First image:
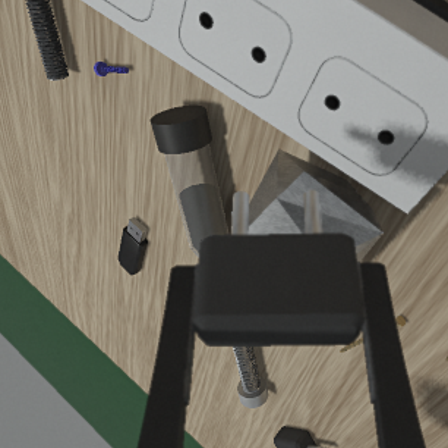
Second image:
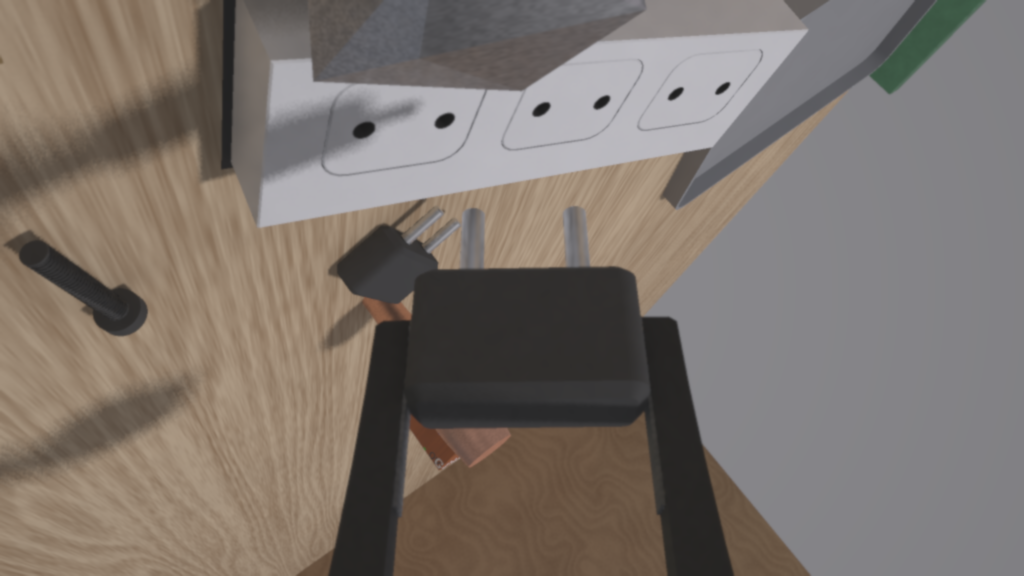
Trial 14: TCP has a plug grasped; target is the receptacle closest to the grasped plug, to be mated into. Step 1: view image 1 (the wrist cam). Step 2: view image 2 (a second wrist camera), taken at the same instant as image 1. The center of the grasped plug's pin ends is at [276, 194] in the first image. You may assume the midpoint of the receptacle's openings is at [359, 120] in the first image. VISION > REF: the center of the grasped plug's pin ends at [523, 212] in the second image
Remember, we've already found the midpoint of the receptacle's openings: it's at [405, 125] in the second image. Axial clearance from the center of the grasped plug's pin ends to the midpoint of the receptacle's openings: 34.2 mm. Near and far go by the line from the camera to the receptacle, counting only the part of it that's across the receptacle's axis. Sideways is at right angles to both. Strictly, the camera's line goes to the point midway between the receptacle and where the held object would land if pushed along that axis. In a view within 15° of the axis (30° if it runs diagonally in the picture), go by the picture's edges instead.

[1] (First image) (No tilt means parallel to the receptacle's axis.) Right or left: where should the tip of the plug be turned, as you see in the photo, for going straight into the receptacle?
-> right

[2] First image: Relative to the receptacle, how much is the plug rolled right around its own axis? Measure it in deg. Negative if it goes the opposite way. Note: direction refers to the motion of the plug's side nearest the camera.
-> -21

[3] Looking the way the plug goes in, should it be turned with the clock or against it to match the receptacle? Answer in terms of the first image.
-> With it

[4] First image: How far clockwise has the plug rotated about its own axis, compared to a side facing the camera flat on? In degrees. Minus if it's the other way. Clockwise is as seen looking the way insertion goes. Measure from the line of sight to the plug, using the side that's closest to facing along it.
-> 0

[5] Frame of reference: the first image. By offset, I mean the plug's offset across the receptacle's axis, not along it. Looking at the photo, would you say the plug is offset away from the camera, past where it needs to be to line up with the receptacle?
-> Yes

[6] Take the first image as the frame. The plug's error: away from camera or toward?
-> Away from the camera.

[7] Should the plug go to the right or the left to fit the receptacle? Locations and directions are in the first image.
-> It should go to the right.
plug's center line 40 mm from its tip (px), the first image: [278, 331]
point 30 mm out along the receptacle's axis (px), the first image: [321, 174]
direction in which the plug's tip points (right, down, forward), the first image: [0.00, -0.82, 0.57]
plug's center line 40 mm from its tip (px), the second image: [526, 406]
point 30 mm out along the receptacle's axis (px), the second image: [464, 236]
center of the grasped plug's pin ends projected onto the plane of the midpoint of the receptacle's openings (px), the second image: [449, 83]
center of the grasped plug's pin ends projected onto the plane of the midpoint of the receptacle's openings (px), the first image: [322, 133]

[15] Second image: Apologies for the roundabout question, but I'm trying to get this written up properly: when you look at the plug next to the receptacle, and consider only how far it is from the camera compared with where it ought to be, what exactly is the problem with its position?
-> It's too close to the camera

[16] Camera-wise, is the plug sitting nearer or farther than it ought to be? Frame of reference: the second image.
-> nearer
